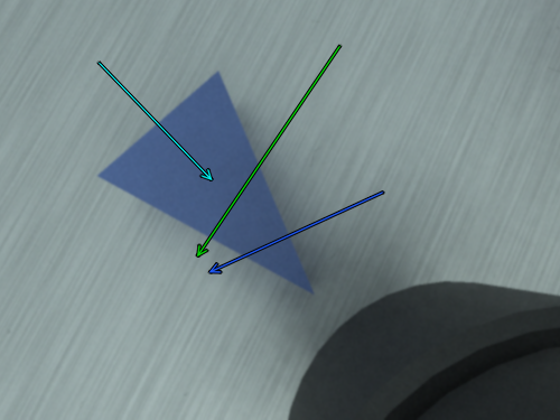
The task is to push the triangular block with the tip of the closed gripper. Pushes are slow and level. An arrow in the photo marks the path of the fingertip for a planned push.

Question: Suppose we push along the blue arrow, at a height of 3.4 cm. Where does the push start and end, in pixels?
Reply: From (382, 192) to (210, 271)

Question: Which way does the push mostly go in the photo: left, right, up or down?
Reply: left

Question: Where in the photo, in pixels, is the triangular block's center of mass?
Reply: (217, 185)

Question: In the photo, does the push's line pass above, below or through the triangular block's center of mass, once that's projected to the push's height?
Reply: Below it

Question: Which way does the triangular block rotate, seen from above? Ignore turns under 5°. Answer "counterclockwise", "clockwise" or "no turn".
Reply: clockwise
